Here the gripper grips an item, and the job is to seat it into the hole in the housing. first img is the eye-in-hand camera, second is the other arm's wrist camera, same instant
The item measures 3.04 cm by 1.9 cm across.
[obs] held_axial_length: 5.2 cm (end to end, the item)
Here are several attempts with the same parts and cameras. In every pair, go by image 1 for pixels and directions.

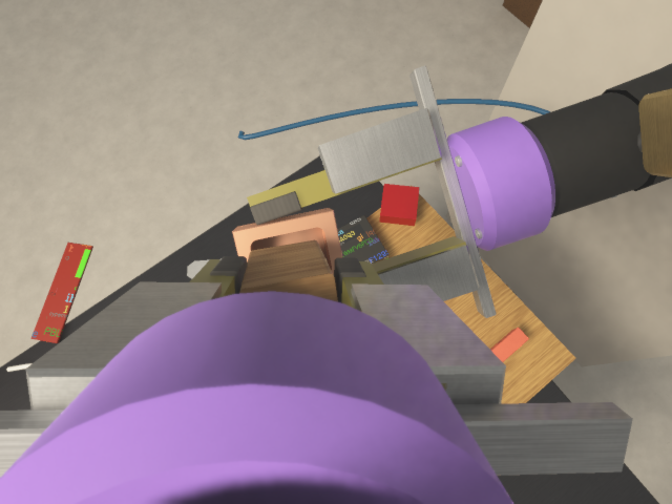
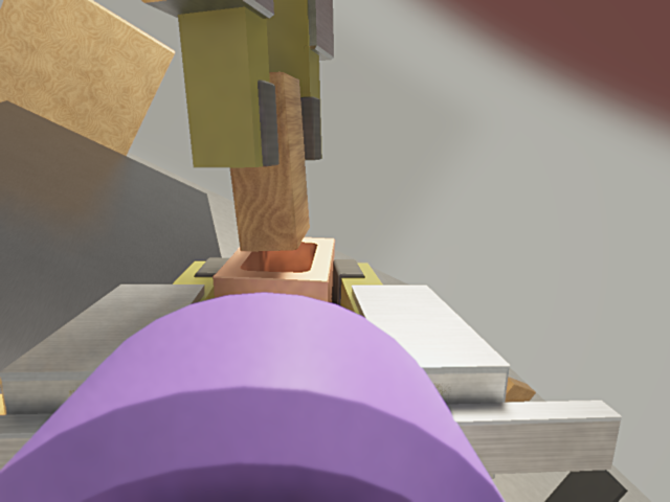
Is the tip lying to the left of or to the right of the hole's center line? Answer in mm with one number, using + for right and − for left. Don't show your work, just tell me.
-2.1
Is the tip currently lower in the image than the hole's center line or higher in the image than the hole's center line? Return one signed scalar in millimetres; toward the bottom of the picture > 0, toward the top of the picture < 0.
2.5
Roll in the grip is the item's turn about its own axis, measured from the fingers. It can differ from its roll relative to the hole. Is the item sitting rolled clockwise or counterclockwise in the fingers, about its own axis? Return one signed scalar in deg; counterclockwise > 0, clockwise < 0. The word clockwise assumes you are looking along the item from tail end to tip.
10
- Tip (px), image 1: (287, 265)

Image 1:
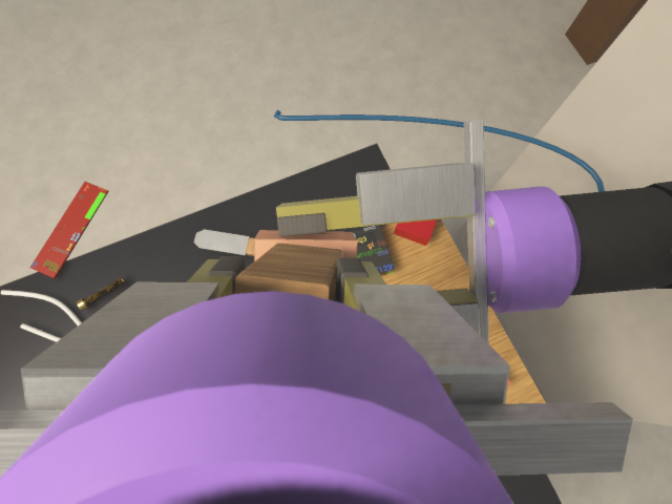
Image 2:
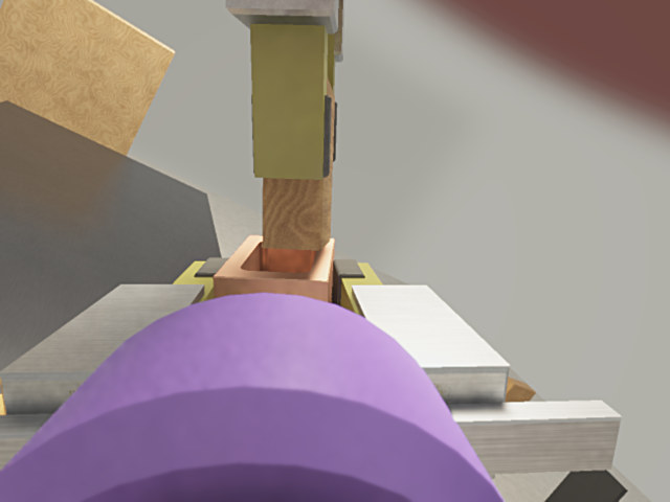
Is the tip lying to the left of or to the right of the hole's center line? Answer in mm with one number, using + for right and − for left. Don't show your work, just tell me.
0.8
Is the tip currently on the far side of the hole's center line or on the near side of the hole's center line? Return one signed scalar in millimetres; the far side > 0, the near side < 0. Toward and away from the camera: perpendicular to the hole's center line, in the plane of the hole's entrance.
-5.9
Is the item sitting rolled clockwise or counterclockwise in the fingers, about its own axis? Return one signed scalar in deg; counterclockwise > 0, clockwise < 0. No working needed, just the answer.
-3
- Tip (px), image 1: (307, 266)

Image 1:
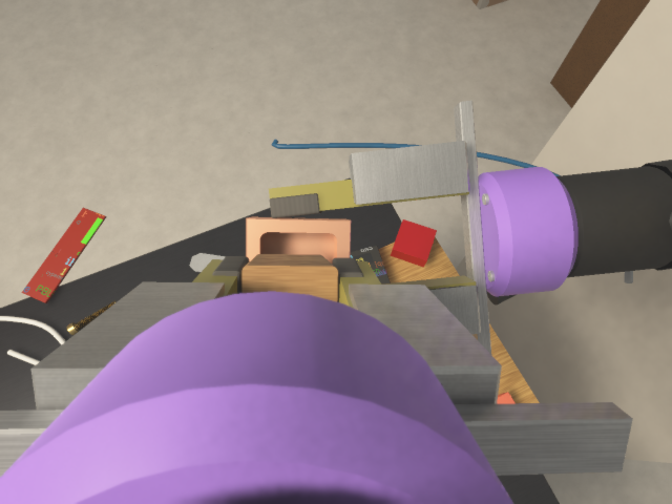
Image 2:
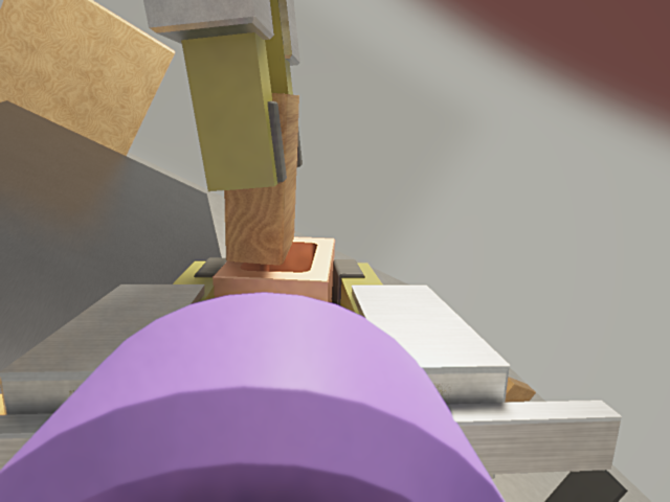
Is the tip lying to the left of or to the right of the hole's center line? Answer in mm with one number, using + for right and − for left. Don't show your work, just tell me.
-4.1
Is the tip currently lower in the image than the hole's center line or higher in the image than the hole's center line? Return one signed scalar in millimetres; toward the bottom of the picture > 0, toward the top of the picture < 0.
7.7
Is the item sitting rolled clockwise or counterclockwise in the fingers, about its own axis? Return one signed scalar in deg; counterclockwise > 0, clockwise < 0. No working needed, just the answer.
0
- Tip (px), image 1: (289, 275)
